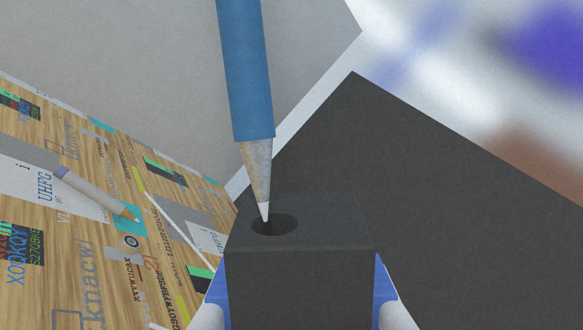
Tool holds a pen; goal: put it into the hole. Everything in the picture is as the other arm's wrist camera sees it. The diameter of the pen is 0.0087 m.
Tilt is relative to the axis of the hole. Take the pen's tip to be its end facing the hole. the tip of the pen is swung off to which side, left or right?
right
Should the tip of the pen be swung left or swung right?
It should be swung left.
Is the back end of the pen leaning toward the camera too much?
No
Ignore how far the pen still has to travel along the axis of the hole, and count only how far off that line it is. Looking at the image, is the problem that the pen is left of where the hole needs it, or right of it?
It's left of it.
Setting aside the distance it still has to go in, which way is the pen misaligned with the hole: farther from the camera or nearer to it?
Nearer
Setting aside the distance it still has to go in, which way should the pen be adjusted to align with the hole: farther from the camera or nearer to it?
Farther
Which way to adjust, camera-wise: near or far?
Far.
